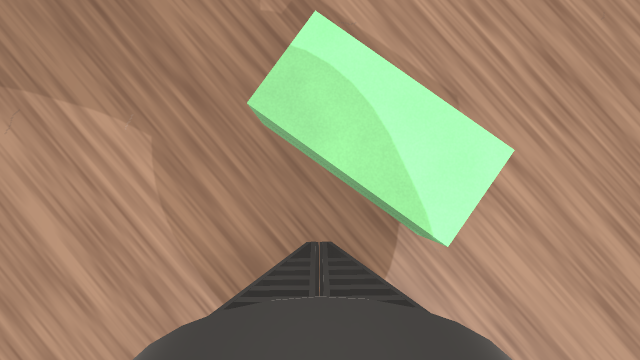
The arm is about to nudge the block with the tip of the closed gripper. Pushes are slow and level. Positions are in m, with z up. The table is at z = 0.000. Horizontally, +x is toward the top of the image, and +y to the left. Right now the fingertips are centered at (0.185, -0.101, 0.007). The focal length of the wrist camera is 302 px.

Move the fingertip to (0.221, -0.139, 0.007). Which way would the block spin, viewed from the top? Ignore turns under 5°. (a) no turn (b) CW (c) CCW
c

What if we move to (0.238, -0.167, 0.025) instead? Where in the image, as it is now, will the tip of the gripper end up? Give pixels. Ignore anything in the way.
(528, 107)

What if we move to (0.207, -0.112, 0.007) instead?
(350, 202)
